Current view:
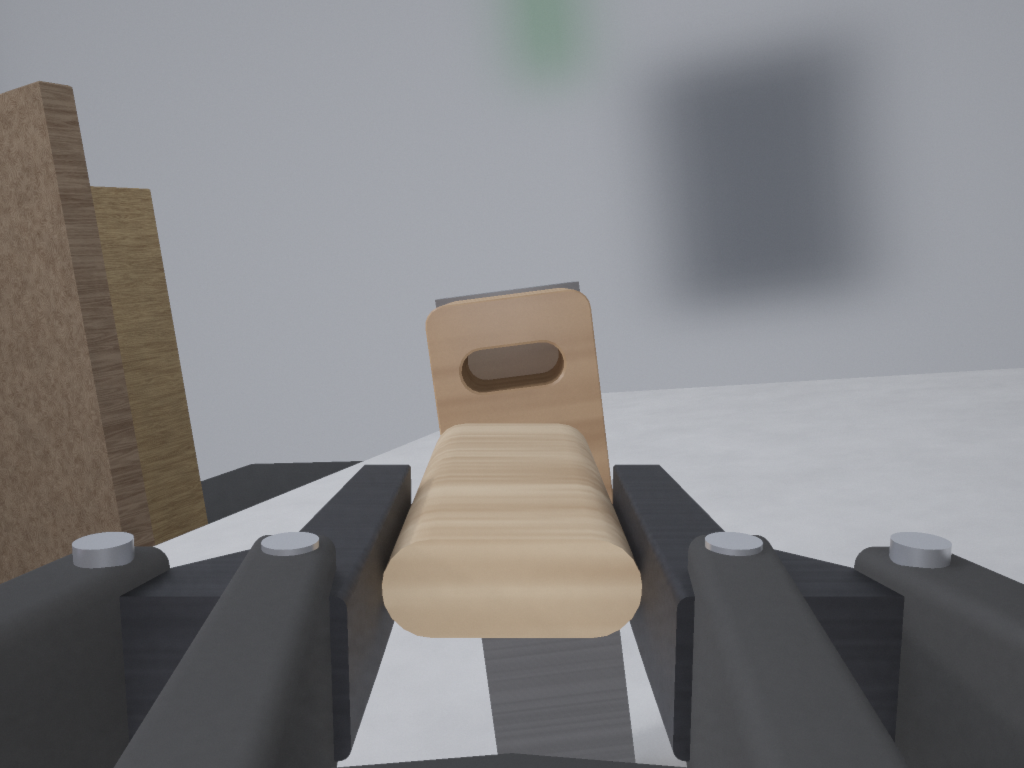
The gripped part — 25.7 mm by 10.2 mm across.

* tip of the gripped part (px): (511, 453)
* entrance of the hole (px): (512, 367)
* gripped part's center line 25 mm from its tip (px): (511, 494)
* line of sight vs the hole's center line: 5.7°
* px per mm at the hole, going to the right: 3.9
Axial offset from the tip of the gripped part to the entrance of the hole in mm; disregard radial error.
Can't tell exactly when looking along the axis: probably 62 to 86 mm. A side view would help.
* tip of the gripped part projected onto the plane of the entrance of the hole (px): (513, 391)
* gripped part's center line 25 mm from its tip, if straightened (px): (511, 489)
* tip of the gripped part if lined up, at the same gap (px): (511, 417)
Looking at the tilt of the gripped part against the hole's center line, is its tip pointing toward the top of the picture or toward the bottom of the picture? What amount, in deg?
1.5° up
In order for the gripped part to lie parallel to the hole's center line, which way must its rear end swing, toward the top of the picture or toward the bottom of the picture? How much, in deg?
1.5° up
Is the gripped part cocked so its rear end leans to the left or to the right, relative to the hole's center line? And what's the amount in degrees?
0.2° right
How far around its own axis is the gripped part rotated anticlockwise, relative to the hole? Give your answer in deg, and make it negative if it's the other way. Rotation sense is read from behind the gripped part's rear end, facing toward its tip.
-7.3
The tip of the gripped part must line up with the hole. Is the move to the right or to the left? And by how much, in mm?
0 mm
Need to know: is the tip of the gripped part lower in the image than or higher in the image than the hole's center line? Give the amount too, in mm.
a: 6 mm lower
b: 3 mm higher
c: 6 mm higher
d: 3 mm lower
a
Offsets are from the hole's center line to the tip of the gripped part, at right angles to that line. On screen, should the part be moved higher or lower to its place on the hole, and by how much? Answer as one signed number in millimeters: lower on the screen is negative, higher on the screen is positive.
+6 mm
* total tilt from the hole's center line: 1.5°
